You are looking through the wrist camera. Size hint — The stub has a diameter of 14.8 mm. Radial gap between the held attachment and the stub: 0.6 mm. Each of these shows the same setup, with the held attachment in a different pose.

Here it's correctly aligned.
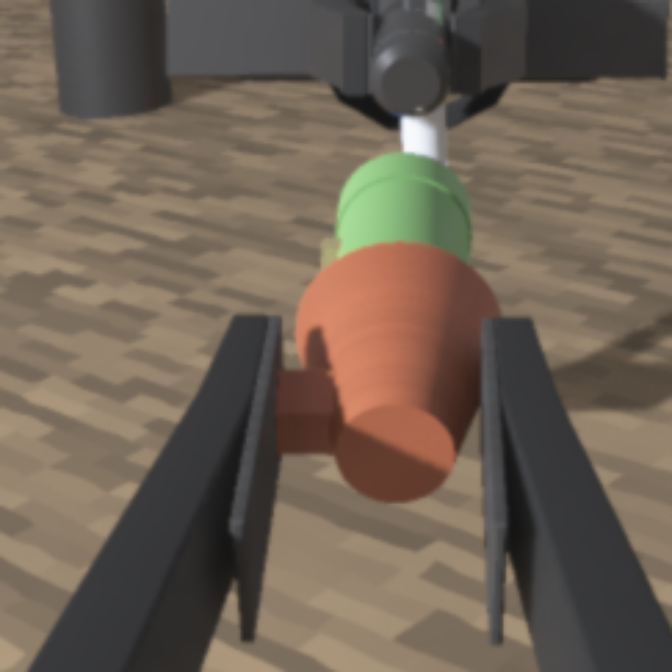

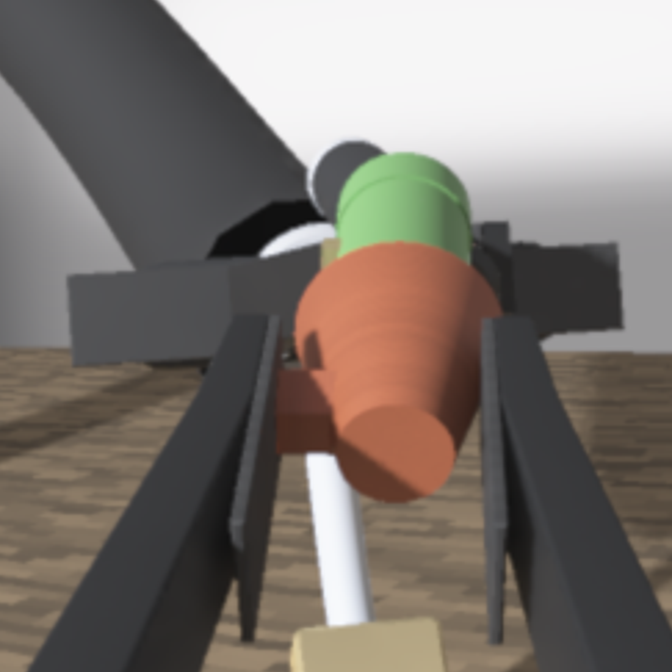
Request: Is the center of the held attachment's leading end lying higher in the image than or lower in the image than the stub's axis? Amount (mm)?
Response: higher, 13.6 mm

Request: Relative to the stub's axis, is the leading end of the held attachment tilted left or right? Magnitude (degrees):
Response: right, 11 degrees

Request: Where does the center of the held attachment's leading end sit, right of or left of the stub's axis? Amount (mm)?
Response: left, 9.0 mm

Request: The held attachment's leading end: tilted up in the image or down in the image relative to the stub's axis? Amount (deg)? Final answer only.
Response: up, 15 degrees

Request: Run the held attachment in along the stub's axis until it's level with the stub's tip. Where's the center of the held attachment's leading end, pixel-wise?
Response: [399, 207]

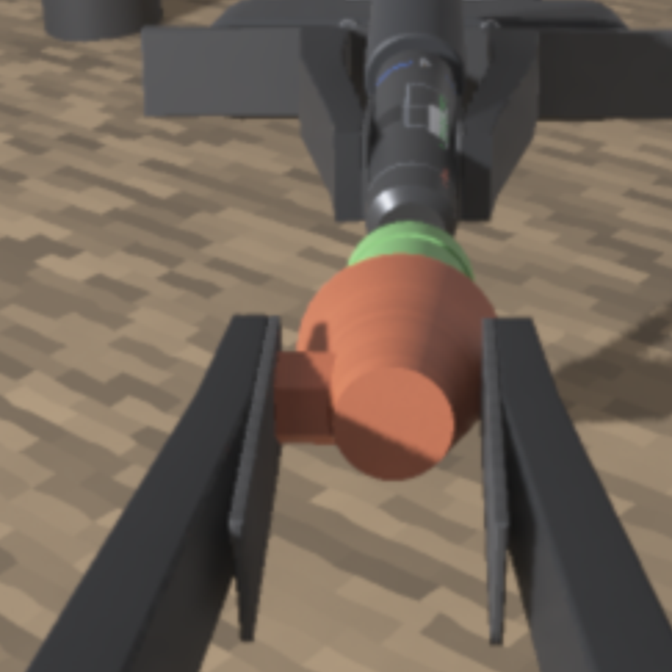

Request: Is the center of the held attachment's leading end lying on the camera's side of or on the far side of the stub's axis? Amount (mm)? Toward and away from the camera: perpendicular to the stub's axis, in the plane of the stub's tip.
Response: far side, 0.4 mm

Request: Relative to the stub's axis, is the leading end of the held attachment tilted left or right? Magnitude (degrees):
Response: right, 1 degree

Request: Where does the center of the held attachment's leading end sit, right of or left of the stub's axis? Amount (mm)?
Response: 0.0 mm

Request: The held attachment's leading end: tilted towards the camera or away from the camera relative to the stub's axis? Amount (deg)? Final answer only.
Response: away, 20 degrees

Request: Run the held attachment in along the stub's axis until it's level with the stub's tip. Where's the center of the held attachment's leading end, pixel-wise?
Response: [411, 233]

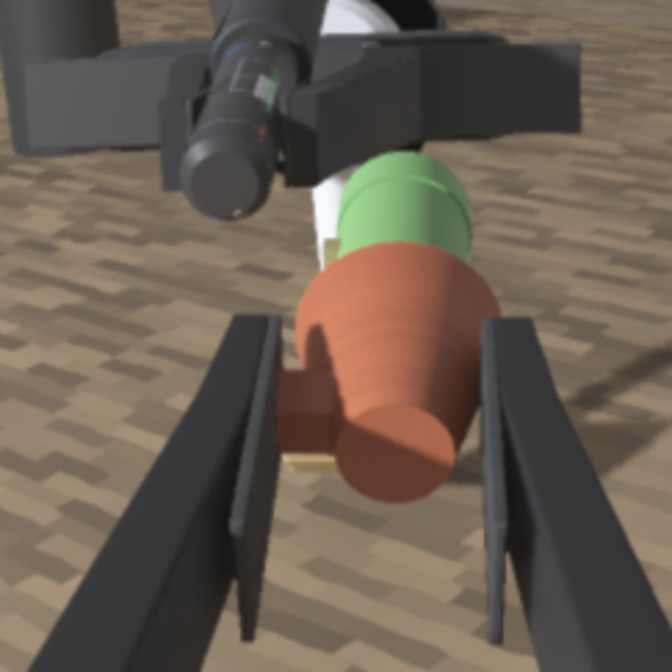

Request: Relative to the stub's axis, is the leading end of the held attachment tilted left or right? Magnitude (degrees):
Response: 0 degrees

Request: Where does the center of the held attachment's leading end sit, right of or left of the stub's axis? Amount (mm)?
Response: right, 27.9 mm

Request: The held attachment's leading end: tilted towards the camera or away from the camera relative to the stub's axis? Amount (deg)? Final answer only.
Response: 0 degrees

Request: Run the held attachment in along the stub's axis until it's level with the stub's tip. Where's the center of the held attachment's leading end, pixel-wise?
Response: [406, 184]

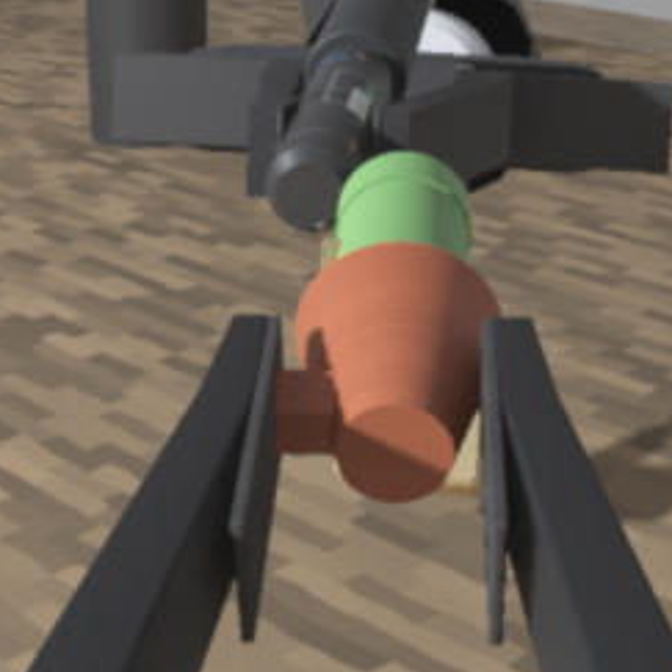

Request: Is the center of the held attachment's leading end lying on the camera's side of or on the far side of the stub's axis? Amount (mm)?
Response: camera's side, 5.0 mm

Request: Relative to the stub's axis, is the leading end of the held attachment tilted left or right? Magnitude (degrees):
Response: left, 5 degrees

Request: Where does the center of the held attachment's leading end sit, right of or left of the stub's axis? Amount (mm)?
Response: right, 14.5 mm

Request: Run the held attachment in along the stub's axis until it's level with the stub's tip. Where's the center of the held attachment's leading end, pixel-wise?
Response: [409, 194]

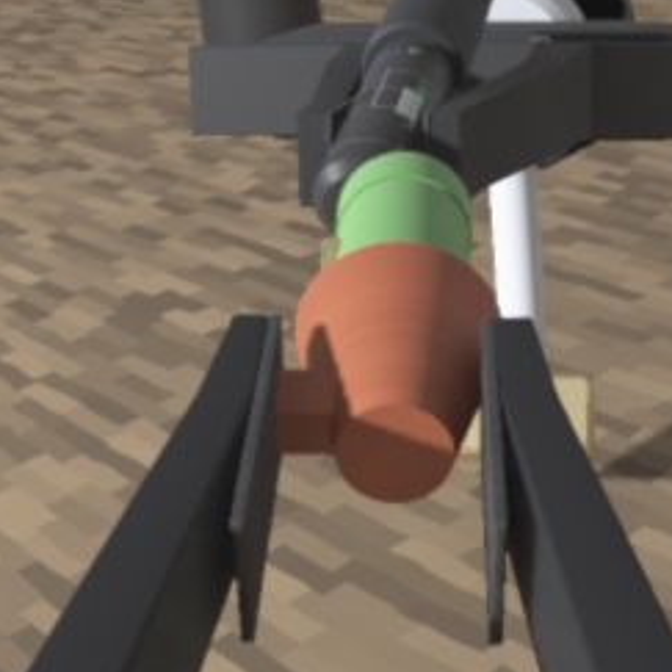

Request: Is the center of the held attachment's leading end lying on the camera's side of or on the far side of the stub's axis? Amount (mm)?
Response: camera's side, 3.1 mm

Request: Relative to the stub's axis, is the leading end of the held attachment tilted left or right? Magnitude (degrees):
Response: left, 7 degrees

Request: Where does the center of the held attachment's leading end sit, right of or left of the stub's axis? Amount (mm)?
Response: right, 6.9 mm

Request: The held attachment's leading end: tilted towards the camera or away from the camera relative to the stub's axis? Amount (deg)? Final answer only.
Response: away, 5 degrees

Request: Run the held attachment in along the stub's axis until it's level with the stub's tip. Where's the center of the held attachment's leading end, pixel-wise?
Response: [406, 207]

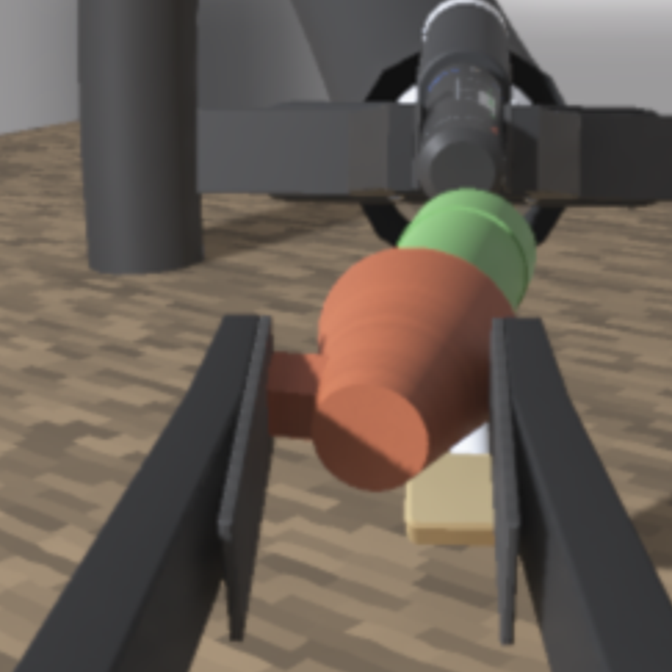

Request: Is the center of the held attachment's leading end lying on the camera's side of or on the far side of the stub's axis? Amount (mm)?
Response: far side, 4.5 mm

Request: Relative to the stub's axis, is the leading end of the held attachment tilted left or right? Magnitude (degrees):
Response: right, 10 degrees

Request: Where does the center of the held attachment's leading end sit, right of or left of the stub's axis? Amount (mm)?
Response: right, 1.6 mm

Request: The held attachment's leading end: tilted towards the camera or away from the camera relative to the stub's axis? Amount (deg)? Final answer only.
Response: 0 degrees

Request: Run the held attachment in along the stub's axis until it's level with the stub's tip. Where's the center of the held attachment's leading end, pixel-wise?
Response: [471, 199]
